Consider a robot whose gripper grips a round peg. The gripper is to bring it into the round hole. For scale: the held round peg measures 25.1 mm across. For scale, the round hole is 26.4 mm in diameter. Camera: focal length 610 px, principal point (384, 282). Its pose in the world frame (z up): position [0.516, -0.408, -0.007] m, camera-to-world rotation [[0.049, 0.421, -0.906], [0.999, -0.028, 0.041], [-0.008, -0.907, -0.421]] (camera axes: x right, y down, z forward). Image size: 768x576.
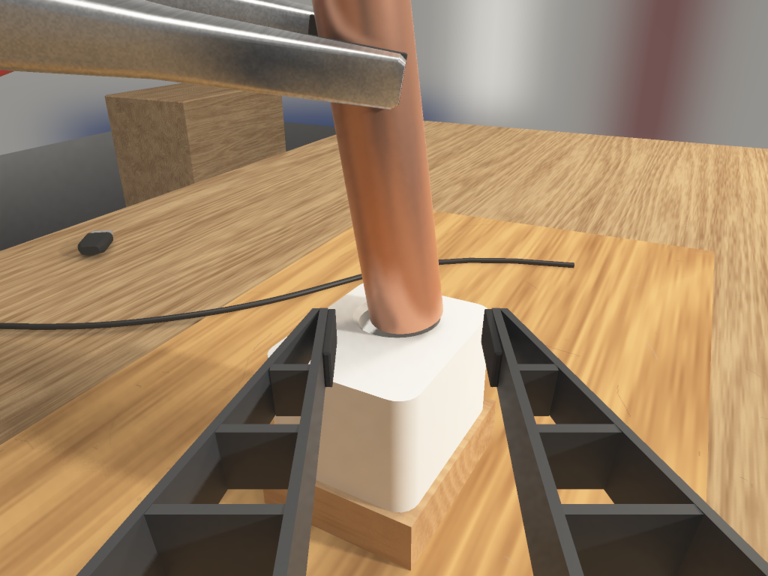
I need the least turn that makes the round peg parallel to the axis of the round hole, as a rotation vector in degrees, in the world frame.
[-8, -6, 0]
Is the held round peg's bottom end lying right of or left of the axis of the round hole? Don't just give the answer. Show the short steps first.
Lower end at (406, 311), round hole at (396, 315)
Gap along the axis ≈ 3.8 mm
Pushed straight in, it lands at (406, 321)
Its miss has a component of 9.5 px right
Scale that way ≈ 2.91 px/mm
Offset = 9.5 / 2.91 = 3.3 mm
=> Right
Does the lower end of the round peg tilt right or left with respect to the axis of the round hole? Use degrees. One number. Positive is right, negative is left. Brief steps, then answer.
Lower end at (406, 311)
50 mm back along its center line: (386, 172)
If it were straight, that would be at (407, 165)
The difference has a component of 21.1 px left
At about 3.34 px/mm, that's 21.1 / 3.34 = 6.3 mm
Its rear end leans asin(6.3 / 50) = 7° that way, so its lower end points right
=> 7
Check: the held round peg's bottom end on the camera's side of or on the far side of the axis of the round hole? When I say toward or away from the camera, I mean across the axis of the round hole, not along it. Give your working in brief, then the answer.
Lower end at (406, 311), round hole at (396, 315)
Gap along the axis ≈ 3.8 mm
Pushed straight in, it lands at (406, 321)
Its miss has a component of 6.0 px towards the camera
Scale that way ≈ 1.38 px/mm
Offset = 6.0 / 1.38 = 4.3 mm
=> Camera's side
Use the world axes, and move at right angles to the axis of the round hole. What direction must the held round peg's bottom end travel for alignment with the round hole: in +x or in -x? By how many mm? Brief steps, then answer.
Move right ≈ -3.2 mm, along [0.08, 1.00, 0.00]
Move away from the camera ≈ 4.3 mm, along [-1.00, 0.08, 0.00]
x: -3.2 × 0.08 + 4.3 × -1.0 = -4.6 mm
=> 4.6 mm -x
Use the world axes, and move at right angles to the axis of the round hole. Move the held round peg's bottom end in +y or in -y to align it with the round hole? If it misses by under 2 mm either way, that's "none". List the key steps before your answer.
Move right ≈ -3.2 mm, along [0.08, 1.00, 0.00]
Move away from the camera ≈ 4.3 mm, along [-1.00, 0.08, 0.00]
y: -3.2 × 1.0 + 4.3 × 0.08 = -2.9 mm
=> -y
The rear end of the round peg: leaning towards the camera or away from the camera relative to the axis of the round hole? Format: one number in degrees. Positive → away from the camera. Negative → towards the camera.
-6
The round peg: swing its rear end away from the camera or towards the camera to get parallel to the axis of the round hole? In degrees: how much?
6° away
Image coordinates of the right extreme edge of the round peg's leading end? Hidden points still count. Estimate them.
(443, 308)
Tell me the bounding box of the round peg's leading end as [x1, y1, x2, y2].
[369, 291, 443, 334]
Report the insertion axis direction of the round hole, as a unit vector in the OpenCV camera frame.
[0.01, 0.91, 0.42]
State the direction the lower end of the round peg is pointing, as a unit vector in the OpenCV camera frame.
[0.14, 0.85, 0.51]
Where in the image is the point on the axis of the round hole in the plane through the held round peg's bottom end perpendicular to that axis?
(396, 305)
